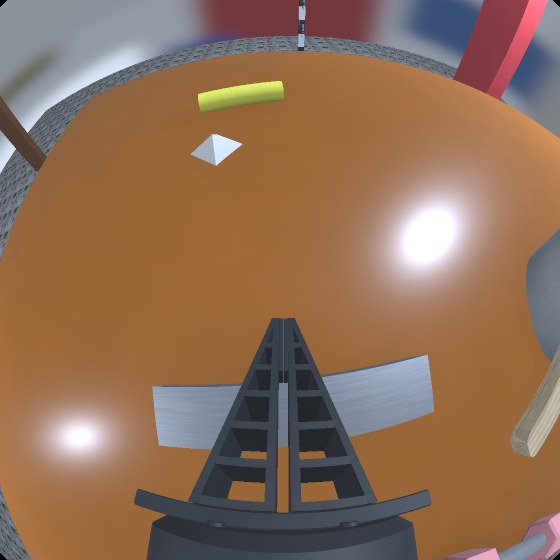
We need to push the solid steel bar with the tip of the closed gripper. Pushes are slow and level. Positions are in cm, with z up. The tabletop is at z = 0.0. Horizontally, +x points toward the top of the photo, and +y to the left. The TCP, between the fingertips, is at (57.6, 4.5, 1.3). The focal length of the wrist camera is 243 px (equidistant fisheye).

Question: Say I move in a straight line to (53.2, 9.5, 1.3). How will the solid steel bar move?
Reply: It slides, and turns counterclockwise by about 20° (seen from above).

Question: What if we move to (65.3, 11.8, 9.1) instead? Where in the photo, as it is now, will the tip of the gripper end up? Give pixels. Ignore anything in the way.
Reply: (125, 121)
